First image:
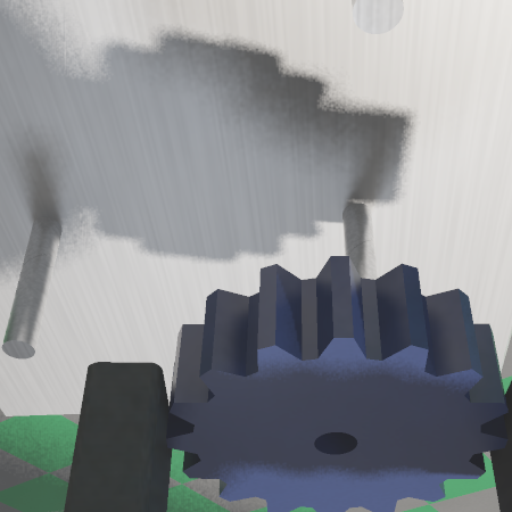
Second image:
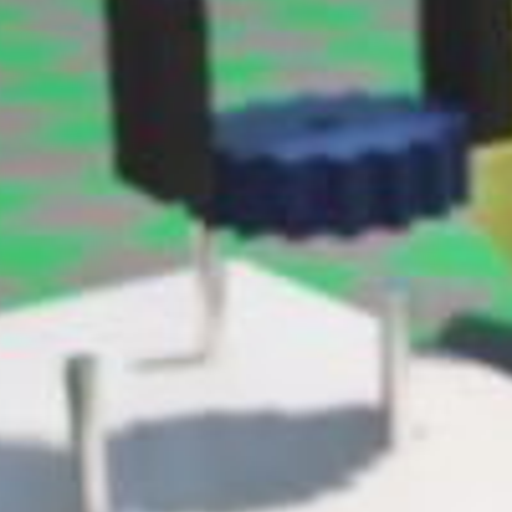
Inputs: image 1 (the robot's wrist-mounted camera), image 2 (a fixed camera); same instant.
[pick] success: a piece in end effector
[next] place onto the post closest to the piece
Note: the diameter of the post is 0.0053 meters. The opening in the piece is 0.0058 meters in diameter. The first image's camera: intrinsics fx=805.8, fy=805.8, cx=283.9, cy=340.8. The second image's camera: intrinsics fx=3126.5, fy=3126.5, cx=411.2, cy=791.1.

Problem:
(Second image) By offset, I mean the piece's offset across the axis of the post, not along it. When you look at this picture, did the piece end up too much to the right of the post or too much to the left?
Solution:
left

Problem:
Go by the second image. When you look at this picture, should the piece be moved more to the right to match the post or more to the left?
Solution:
right

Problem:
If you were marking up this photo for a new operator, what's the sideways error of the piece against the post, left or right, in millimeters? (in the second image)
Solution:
Left, 9.8 mm

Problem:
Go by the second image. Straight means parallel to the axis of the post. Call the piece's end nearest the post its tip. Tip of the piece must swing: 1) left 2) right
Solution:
1

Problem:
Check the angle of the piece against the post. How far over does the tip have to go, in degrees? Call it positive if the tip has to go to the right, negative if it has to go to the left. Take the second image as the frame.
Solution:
-1.5°

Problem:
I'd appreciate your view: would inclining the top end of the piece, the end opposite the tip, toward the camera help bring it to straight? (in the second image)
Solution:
Yes

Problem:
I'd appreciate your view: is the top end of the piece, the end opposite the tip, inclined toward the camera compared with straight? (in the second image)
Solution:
No

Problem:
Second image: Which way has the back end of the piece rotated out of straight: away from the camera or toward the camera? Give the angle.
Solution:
Away from the camera, 1.5°

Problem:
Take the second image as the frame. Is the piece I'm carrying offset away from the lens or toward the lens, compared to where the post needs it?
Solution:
It's offset away from the lens.
